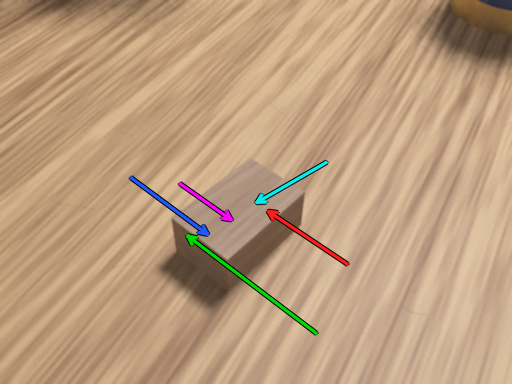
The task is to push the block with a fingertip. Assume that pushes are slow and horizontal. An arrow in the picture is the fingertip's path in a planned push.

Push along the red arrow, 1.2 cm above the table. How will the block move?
It slides, and turns counterclockwise by about 25° (seen from above).
